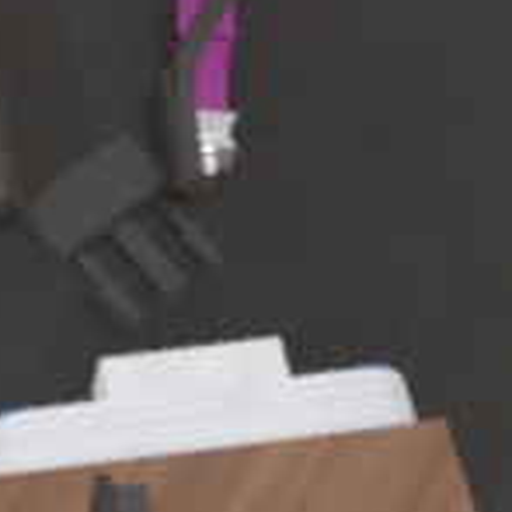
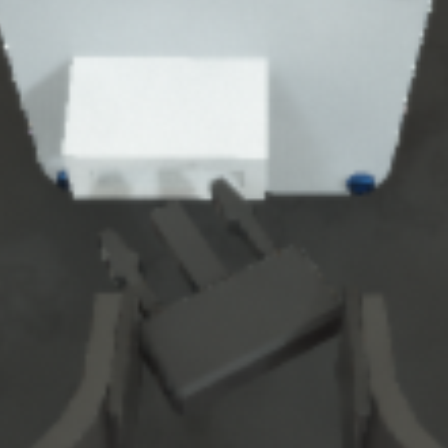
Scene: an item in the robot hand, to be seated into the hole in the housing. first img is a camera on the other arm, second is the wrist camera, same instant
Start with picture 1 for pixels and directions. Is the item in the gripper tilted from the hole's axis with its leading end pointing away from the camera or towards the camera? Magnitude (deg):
away, 16 degrees
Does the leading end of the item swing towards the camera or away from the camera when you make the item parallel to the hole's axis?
towards
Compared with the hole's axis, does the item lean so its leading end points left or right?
right
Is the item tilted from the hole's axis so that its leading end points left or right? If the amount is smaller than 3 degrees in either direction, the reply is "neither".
right
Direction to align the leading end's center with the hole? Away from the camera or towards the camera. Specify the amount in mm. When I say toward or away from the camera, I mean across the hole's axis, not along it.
away, 7.1 mm
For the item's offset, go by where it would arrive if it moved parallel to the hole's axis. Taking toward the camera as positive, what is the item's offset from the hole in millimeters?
7.1 mm
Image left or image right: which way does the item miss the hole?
Image right
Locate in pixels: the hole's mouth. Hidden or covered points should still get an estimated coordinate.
[184, 364]
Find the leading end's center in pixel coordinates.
[177, 295]
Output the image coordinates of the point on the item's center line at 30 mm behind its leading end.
[74, 180]
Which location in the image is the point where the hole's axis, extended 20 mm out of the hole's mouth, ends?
[162, 273]
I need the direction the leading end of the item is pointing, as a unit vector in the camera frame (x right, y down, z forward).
[0.62, 0.76, -0.22]
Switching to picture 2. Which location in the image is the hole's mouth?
[167, 178]
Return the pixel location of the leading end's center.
[162, 212]
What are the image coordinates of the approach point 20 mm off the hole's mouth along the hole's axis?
[162, 284]
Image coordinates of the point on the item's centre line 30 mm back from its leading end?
[259, 355]
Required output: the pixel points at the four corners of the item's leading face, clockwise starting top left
[97, 233], [223, 175], [224, 192], [101, 250]
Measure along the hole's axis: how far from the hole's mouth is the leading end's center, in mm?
10.9 mm
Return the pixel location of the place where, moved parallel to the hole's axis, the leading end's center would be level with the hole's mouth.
[165, 154]
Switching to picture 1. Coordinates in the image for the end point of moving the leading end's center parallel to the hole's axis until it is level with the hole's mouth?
[189, 346]
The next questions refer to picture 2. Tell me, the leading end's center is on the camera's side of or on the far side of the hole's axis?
camera's side
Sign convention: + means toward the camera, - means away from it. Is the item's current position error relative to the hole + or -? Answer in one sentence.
The error is +.
